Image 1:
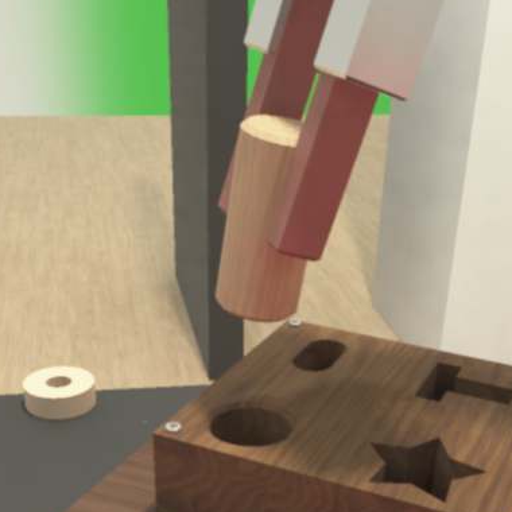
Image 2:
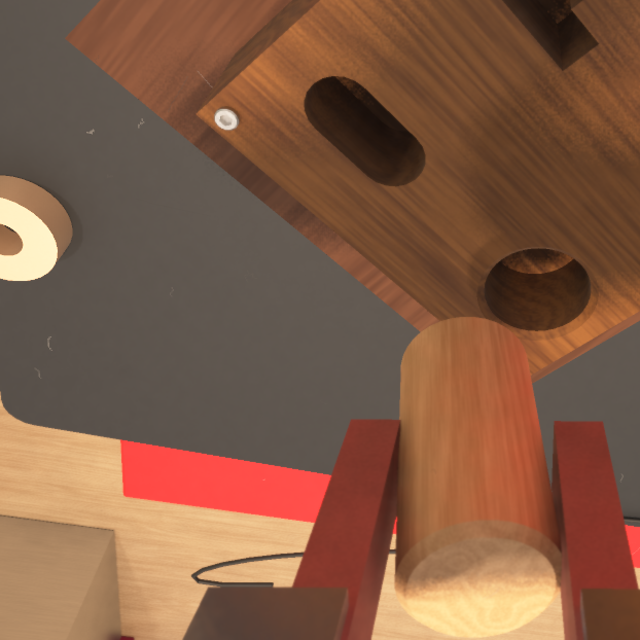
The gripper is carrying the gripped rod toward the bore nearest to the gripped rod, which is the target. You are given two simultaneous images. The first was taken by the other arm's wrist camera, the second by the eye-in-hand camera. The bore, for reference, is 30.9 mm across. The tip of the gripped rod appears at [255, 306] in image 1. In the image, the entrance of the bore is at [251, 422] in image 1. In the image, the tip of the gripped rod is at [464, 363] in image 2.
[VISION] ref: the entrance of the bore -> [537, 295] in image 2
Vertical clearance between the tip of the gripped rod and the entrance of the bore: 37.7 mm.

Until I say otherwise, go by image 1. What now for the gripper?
Tilt the gripped rod's tail end 8 degrees to the left and 2 degrees further from the camera, pivoting on its tip. Move the gripped rod 0.9 mm to the left and 21.3 mm nearer to the camera. Then guide it straight in.
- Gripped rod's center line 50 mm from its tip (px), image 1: [279, 171]
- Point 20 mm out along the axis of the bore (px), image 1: [252, 374]
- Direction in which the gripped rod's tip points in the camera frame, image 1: [-0.18, 0.82, 0.55]
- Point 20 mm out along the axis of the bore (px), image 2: [539, 343]
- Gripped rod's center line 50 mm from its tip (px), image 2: [476, 524]
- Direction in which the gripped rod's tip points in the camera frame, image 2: [-0.11, -0.50, 0.86]
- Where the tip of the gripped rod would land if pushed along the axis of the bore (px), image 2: [470, 268]
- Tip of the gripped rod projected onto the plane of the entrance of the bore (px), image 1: [253, 396]
